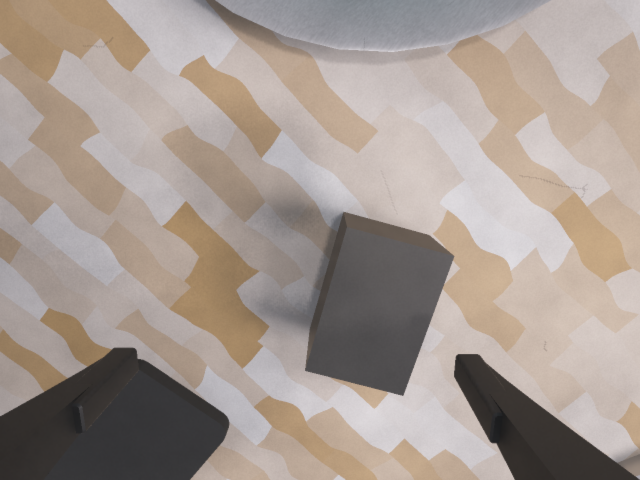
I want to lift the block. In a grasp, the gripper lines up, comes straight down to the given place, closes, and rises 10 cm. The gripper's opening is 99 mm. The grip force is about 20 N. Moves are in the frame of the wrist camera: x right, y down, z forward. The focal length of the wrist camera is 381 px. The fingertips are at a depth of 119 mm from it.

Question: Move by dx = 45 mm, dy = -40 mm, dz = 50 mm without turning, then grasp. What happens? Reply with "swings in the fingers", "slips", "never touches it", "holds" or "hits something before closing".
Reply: slips

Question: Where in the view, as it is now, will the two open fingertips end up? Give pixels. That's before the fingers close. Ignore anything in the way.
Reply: [291, 234] and [515, 237]

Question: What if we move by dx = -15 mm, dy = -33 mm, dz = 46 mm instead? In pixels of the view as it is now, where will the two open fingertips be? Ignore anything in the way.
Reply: [154, 251] and [381, 254]

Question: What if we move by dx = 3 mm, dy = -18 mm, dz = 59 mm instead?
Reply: [204, 282] and [416, 285]
